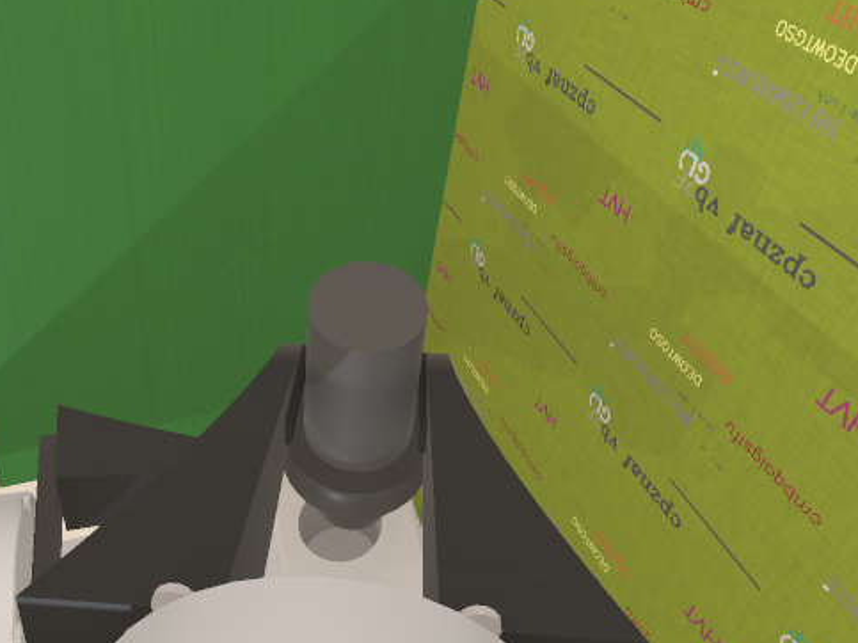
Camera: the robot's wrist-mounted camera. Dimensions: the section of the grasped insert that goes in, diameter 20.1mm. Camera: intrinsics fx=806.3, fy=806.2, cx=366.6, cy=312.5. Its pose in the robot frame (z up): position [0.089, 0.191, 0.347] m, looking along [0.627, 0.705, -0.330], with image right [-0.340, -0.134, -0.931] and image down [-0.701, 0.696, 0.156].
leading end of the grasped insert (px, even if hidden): (352, 498)
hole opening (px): (340, 522)
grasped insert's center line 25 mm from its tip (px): (356, 450)
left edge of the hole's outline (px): (298, 522)
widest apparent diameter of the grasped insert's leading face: 67 px
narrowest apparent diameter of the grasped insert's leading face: 60 px
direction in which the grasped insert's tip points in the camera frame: [-0.05, 0.65, 0.76]
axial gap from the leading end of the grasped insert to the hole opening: 6.6 mm
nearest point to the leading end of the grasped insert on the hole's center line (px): (340, 510)
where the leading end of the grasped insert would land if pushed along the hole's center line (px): (351, 510)
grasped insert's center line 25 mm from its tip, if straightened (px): (353, 447)

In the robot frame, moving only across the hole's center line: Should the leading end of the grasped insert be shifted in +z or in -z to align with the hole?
+z

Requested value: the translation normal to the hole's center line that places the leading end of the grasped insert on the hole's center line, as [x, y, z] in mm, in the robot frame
[-2.2, 0.5, 4.2]

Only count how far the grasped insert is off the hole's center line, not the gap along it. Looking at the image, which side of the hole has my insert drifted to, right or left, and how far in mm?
Right, 3.2 mm

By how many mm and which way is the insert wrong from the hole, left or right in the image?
3.2 mm right

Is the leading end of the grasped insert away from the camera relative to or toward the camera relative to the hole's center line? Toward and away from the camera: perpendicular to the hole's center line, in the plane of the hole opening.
away

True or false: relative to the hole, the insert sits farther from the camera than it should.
True

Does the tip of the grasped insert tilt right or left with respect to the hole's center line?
left

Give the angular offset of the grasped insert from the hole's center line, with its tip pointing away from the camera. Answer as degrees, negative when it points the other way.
2
